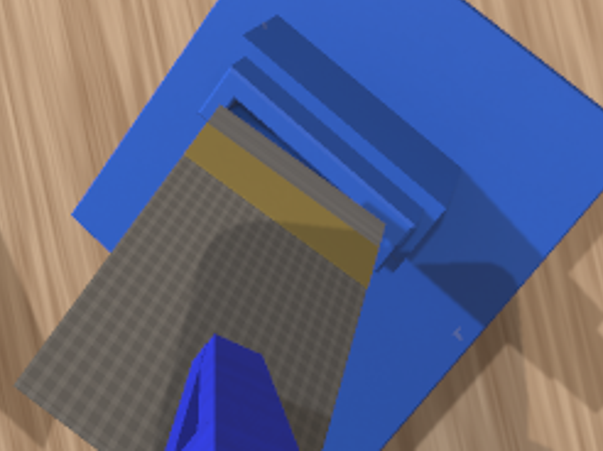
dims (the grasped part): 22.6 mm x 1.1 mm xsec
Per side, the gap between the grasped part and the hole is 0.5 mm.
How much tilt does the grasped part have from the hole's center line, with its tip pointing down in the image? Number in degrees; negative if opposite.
-10

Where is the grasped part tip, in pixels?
[299, 167]

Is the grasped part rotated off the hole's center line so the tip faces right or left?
Left

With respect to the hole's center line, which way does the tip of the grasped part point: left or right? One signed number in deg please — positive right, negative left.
-4

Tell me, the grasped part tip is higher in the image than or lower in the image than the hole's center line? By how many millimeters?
4.1 mm higher

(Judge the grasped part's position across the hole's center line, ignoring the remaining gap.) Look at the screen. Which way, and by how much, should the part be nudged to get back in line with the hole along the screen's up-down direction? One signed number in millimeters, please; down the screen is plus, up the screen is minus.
+4.1 mm

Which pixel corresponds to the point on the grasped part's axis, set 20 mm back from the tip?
[238, 293]

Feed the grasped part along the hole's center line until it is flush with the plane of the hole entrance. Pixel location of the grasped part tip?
[325, 138]

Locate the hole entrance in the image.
[301, 168]

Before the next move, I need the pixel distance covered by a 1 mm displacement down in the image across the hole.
8.0

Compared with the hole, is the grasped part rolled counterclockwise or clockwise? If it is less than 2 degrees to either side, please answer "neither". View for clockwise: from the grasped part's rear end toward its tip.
neither
